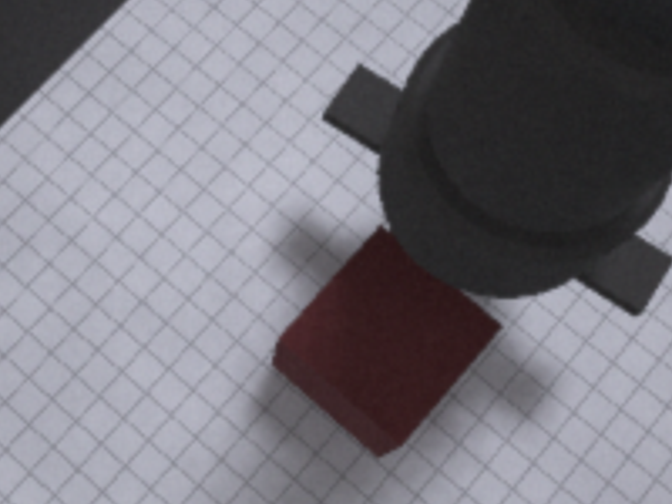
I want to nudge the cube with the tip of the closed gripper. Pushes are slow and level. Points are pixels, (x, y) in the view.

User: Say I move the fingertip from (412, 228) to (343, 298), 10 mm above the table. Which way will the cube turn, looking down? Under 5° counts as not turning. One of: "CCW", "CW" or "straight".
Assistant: CCW
